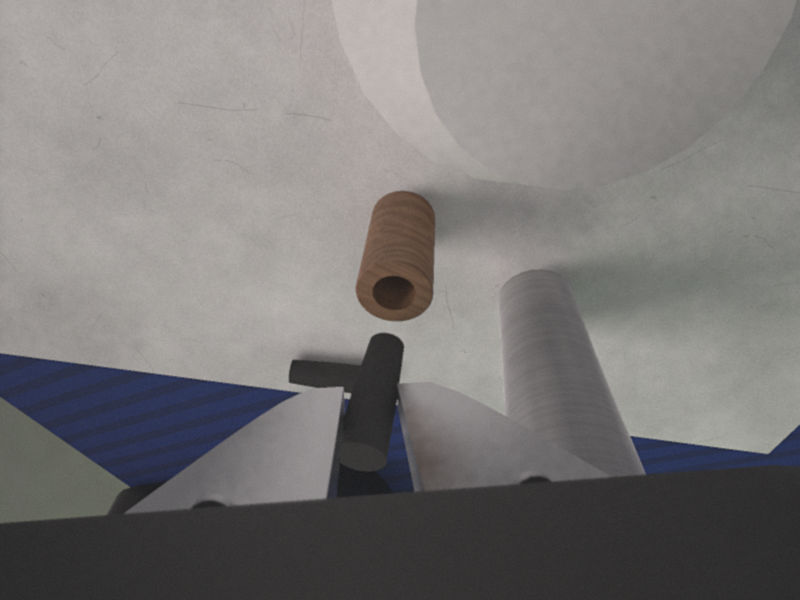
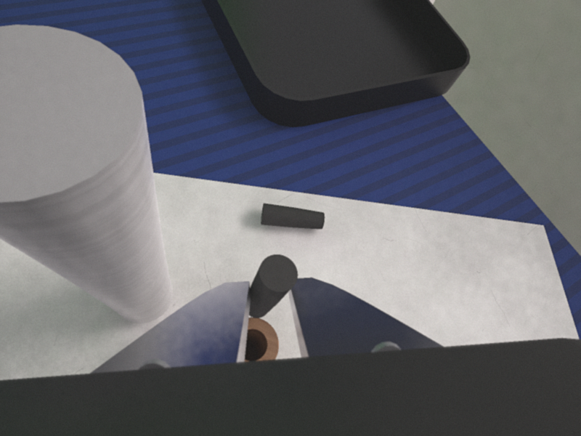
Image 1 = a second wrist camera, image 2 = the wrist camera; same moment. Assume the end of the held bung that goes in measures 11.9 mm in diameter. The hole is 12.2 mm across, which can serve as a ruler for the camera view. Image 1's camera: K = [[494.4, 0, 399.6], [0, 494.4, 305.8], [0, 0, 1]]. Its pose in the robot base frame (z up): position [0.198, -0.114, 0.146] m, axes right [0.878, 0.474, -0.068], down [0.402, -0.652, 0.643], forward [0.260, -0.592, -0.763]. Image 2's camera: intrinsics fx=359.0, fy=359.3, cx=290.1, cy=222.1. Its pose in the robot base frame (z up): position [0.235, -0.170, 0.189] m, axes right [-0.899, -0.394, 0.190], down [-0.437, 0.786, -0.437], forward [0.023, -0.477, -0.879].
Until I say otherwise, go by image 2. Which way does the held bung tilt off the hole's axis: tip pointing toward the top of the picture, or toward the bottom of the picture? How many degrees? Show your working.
Tip at (256, 305)
30 mm back along its center line: (274, 278)
If it were straight, that would be at (266, 283)
The difference has a component of 5.5 px toward the top of the picture
At about 2.96 px/mm, that's 5.5 / 2.96 = 1.9 mm
Its rear end leans asin(1.9 / 30) = 4° that way, so its tip points toward the bottom of the picture
Answer: 4° down
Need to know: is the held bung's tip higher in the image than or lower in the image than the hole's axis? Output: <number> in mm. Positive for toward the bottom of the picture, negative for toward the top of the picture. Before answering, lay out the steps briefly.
Tip at (256, 305), hole at (252, 344)
Gap along the axis ≈ 6.1 mm
Pushed straight in, it lands at (255, 308)
Its miss has a component of 35.9 px toward the top of the picture
Scale that way ≈ 2.54 px/mm
Offset = 35.9 / 2.54 = 14.1 mm
Answer: -14.1
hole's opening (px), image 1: (394, 293)
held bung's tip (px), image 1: (386, 344)
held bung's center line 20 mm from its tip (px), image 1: (373, 402)
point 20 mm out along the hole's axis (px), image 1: (387, 344)
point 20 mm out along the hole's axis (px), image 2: (257, 336)
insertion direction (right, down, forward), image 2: [-0.19, 0.44, 0.88]
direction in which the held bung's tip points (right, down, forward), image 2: [-0.27, 0.48, 0.83]
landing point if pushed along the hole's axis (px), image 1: (388, 330)
